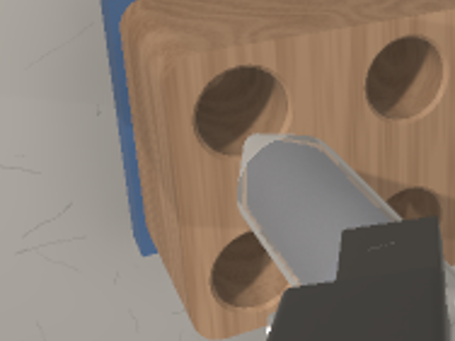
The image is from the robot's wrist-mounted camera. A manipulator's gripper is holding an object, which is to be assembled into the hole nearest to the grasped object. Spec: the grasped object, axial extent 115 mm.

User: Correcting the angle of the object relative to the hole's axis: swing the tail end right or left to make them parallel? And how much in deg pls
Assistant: 1° left
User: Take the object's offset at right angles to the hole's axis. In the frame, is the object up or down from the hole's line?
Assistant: It's up from the line in the frame.
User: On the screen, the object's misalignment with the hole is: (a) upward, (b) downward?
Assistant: (a) upward
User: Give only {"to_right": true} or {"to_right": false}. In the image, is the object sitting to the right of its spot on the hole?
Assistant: {"to_right": false}
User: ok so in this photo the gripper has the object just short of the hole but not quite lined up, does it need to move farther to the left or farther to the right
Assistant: farther to the right
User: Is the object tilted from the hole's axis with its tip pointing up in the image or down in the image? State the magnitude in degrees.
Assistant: 1° up
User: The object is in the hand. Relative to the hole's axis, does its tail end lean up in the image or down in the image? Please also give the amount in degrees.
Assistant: 1° down
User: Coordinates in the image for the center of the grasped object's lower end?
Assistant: (255, 145)
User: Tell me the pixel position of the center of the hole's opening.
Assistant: (244, 114)
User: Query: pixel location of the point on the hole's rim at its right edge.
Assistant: (289, 105)
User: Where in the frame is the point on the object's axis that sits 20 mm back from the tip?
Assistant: (285, 180)
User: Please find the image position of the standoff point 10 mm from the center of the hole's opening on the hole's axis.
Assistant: (256, 128)
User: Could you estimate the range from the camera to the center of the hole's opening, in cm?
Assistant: 23.6 cm
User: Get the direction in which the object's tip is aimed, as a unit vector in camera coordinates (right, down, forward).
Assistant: [-0.48, -0.33, 0.81]
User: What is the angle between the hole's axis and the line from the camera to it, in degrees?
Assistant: 29
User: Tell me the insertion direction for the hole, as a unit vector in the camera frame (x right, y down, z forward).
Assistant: [-0.47, -0.32, 0.83]
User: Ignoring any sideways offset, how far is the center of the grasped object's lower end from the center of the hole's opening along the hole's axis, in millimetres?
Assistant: 22.0 mm
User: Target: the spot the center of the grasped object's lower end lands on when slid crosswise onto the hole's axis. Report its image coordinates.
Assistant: (272, 146)
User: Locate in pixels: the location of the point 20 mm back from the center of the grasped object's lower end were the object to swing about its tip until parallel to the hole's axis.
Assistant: (284, 179)
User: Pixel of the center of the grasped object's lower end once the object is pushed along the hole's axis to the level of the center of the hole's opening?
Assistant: (228, 113)
